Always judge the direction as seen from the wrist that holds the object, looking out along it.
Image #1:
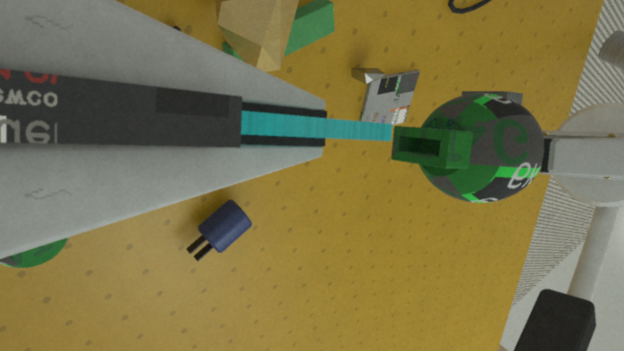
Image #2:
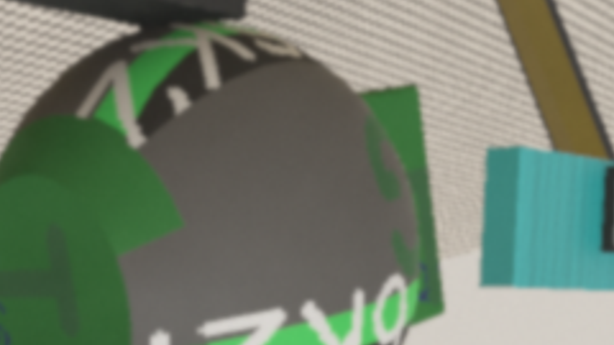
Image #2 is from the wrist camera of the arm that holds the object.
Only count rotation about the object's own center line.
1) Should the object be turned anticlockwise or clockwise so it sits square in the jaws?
Clockwise

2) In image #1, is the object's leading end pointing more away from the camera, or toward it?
Toward
